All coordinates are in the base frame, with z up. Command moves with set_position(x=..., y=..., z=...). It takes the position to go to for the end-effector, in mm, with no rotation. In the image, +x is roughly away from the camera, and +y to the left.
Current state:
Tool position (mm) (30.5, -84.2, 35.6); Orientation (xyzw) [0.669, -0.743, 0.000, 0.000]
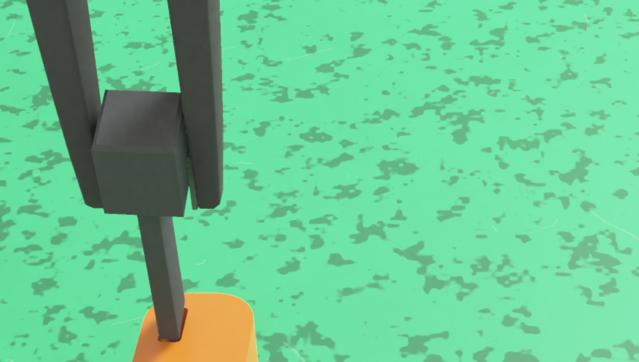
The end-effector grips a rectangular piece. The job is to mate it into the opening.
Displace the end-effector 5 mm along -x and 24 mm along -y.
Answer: set_position(x=25.5, y=-108.2, z=35.6)
